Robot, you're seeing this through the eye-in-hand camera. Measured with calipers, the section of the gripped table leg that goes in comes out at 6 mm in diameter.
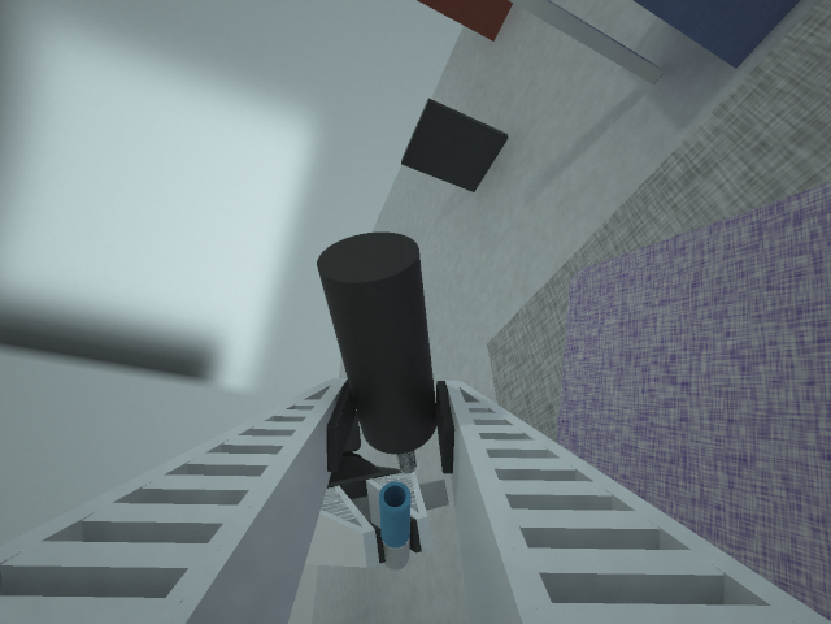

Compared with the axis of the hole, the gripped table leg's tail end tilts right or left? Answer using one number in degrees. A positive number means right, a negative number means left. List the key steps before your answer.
Tip at (407, 465)
50 mm back along its center line: (386, 352)
If it were straight, that would be at (409, 348)
The difference has a component of 23.1 px left
At about 3.93 px/mm, that's 23.1 / 3.93 = 5.9 mm
Its tail end leans asin(5.9 / 50) = 7° that way, so its tip points right
Answer: -7
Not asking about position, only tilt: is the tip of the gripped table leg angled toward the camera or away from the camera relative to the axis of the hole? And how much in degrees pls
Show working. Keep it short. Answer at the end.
If it were straight, the gripped table leg would be seen about 34° from end-on
It's seen about 33° from end-on
Its tail end leans 34 - 33 = 1° toward the camera, so its tip points away from the camera
Answer: 1° away
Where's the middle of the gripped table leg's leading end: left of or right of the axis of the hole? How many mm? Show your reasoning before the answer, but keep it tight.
Tip at (407, 465), hole at (394, 496)
Gap along the axis ≈ 9.2 mm
Pushed straight in, it lands at (407, 482)
Its miss has a component of 12.7 px right
Scale that way ≈ 2.99 px/mm
Offset = 12.7 / 2.99 = 4.2 mm
Answer: 4.2 mm right
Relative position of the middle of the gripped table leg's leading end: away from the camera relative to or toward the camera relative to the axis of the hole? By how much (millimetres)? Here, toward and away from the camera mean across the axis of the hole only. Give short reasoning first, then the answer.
Tip at (407, 465), hole at (394, 496)
Gap along the axis ≈ 9.2 mm
Pushed straight in, it lands at (407, 482)
Its miss has a component of 13.8 px away from the camera
Scale that way ≈ 2.79 px/mm
Offset = 13.8 / 2.79 = 4.9 mm
Answer: 4.9 mm away
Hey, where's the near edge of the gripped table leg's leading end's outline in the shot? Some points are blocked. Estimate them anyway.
(408, 474)
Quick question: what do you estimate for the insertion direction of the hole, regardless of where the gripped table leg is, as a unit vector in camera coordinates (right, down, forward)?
[-0.02, 0.82, 0.58]
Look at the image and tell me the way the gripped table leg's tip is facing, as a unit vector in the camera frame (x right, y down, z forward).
[0.10, 0.80, 0.59]
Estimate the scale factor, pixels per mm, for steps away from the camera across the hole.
2.9
